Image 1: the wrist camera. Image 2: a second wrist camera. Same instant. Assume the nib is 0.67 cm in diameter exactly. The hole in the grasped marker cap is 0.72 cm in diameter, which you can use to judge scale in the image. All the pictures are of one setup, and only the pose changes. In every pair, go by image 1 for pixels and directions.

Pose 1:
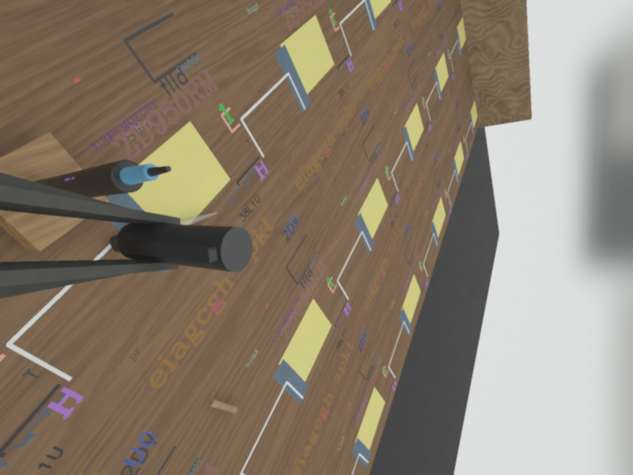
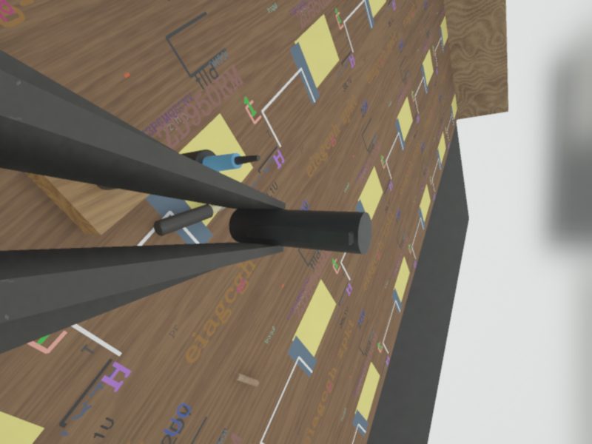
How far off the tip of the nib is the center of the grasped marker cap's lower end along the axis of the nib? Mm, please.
5.5 mm

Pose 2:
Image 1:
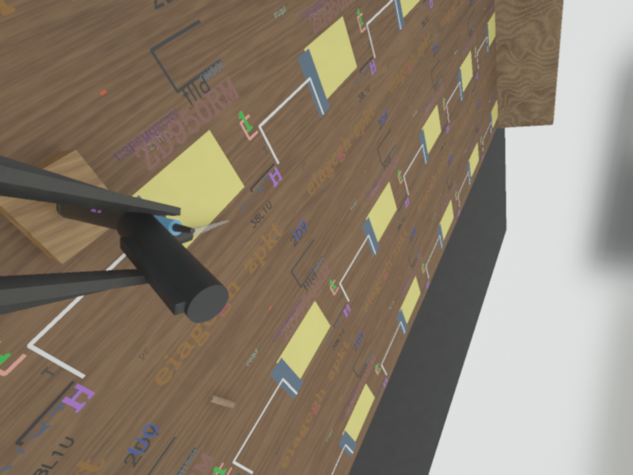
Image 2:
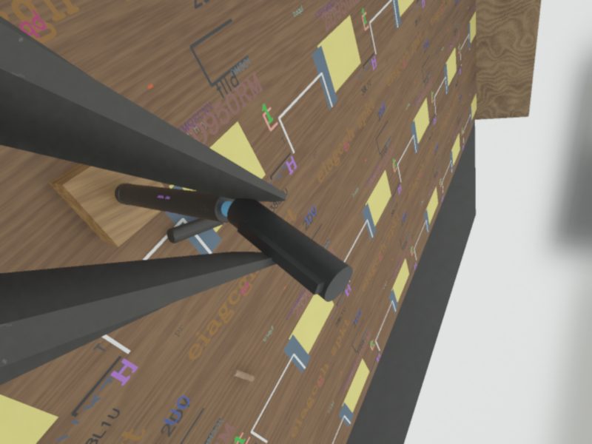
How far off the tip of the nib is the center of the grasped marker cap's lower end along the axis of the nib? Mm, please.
4.9 mm
